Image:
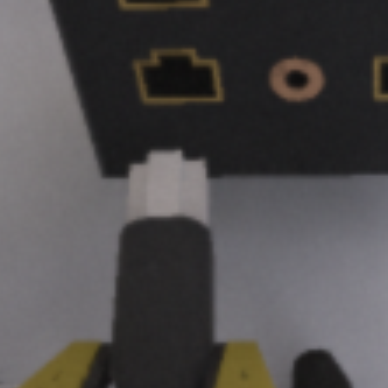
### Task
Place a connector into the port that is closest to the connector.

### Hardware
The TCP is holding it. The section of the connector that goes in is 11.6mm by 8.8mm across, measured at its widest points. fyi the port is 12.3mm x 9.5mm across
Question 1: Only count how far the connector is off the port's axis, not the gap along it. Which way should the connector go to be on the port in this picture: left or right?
left

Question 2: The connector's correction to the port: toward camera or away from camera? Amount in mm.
Toward camera, 2 mm.

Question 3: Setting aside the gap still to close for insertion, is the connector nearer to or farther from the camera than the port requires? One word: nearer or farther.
farther

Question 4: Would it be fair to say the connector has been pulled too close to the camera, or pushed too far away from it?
pushed

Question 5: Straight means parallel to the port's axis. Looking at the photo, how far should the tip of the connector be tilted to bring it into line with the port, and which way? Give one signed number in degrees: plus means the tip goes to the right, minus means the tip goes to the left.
4.8°
